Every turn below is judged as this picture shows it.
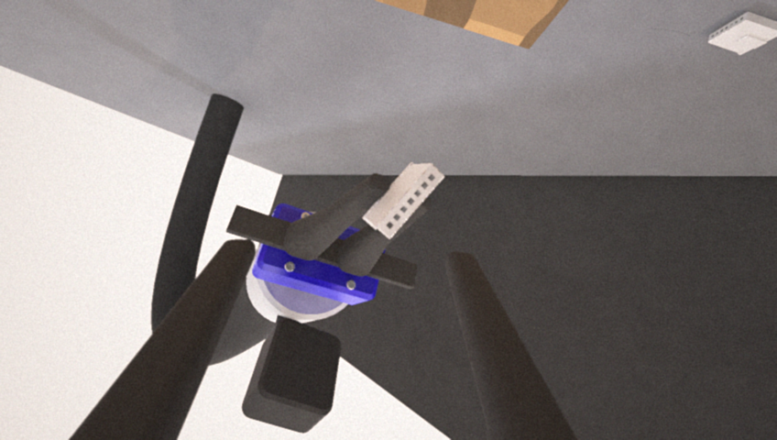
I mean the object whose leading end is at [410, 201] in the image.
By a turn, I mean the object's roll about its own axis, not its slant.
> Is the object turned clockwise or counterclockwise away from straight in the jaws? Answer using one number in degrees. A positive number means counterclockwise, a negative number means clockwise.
-21
